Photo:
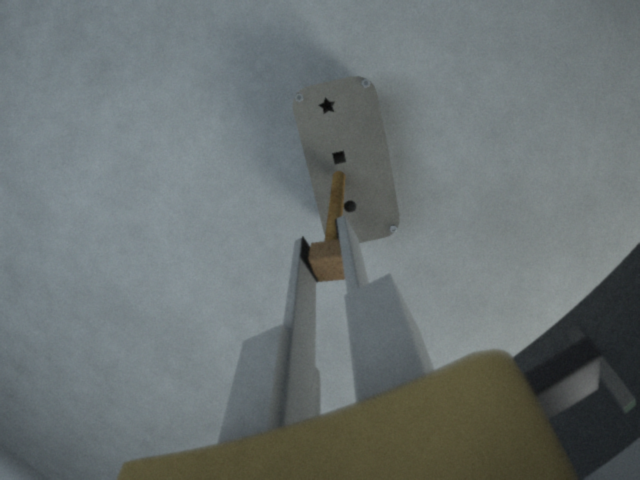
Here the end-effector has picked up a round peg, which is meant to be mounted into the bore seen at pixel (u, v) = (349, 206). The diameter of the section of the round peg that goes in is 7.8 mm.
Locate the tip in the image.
[339, 176]
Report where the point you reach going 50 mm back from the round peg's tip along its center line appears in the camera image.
[333, 228]
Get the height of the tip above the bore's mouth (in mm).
3.4 mm
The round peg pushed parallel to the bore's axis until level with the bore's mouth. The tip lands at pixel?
[338, 175]
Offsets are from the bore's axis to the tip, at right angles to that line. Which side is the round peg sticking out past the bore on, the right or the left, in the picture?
left
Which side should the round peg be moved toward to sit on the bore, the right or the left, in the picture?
right
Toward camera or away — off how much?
21.8 mm toward the camera.
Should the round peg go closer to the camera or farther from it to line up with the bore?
Farther
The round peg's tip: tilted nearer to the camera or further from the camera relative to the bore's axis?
Nearer
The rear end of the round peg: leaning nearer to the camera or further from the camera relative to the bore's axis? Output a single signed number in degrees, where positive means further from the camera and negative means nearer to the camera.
16
